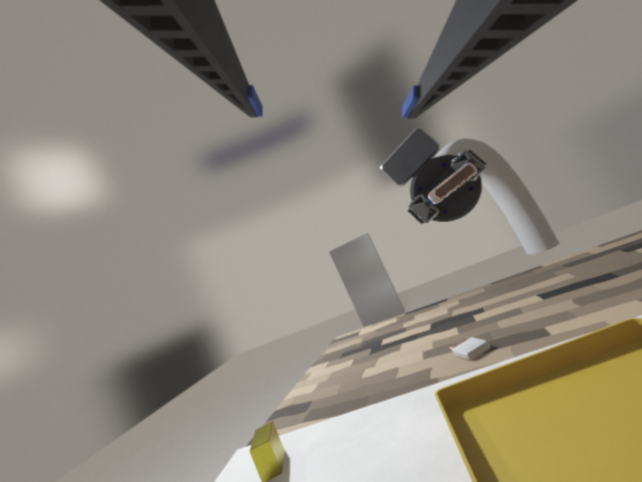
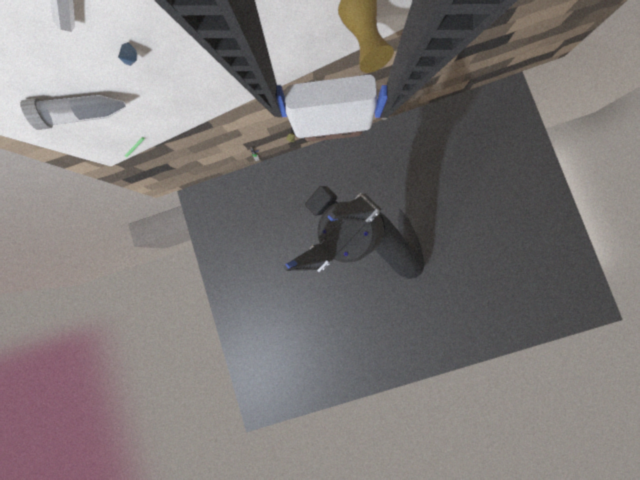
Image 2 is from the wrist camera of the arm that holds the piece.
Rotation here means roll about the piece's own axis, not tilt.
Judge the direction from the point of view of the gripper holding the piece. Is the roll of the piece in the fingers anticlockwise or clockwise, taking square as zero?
Anticlockwise
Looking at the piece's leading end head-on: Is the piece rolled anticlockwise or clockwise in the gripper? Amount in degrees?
Clockwise, 6°
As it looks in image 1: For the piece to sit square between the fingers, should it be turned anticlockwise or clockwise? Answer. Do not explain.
Anticlockwise
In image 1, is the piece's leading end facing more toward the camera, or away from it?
Toward
